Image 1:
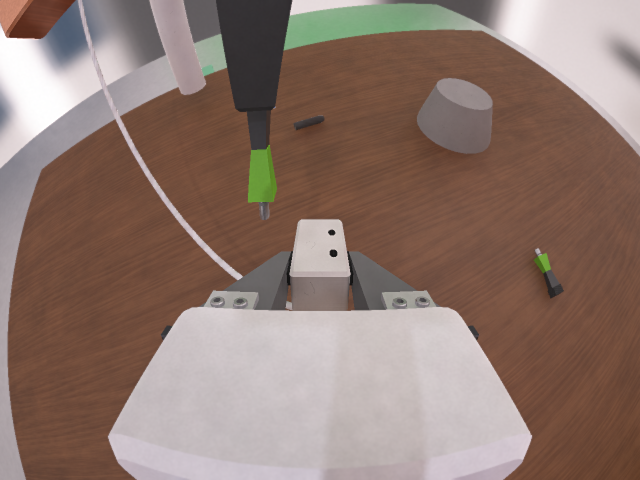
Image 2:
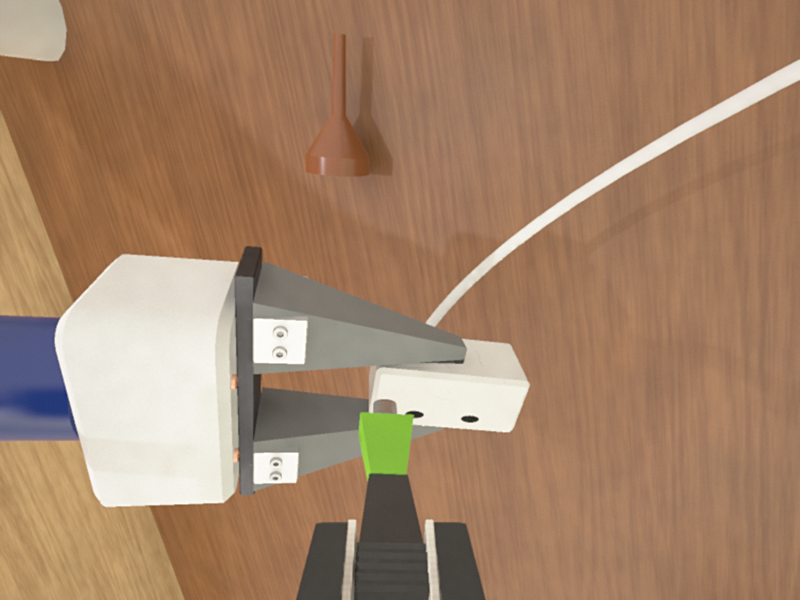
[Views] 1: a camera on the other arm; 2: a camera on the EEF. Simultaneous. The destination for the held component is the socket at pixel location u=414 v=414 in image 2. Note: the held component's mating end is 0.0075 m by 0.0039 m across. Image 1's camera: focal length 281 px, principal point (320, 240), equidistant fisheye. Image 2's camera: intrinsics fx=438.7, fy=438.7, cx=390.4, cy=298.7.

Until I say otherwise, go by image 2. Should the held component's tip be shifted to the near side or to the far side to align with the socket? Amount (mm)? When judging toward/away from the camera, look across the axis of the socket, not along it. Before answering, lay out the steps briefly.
Image 2: leading end at (385, 403), socket at (414, 414)
Image 1: leading end at (264, 216), socket at (333, 253)
Let g be the gap along the axis, d the offset away from image 2's camera, and s the offset to the right in image 2
s ≈ -10.0 mm
In image 2 it looks -4.3 mm out along the axis: 0.7 g + 0.72 d + 0.03 s = -4.3
In image 1 it looks -27.9 mm across the axis (right is positive): 0.96 d - 0.28 s = -27.9
Solving: g = 27.2 mm, d = -32.0 mm
Answer: Far side, 32.0 mm
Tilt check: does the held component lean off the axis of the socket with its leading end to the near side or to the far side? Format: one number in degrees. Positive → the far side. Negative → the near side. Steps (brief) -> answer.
Leading end at (385, 403)
50 mm back along its center line: (390, 569)
If it were straight, that would be at (391, 567)
The difference has a component of 1.9 px to the far side
At about 2.73 px/mm, that's 1.9 / 2.73 = 0.7 mm
Its rear end leans asin(0.7 / 50) = 1° that way, so its leading end points to the near side
Answer: -1
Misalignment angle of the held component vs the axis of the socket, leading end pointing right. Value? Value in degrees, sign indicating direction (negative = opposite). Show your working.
Leading end at (385, 403)
50 mm back along its center line: (390, 569)
If it were straight, that would be at (391, 567)
The difference has a component of 1.6 px left
At about 4.74 px/mm, that's 1.6 / 4.74 = 0.3 mm
Its rear end leans asin(0.3 / 50) = 0° that way
Answer: 0
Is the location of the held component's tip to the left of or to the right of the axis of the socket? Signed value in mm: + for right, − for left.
-10.0
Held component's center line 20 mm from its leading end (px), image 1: (261, 168)
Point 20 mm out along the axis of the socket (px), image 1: (334, 215)
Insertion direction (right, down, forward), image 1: [0.00, 0.88, 0.47]
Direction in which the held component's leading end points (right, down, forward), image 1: [-0.01, 0.88, 0.47]
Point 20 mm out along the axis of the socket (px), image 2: (419, 454)
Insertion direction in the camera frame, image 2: [-0.04, -0.49, 0.87]
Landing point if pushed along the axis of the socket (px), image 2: (382, 351)
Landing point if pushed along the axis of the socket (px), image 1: (270, 272)
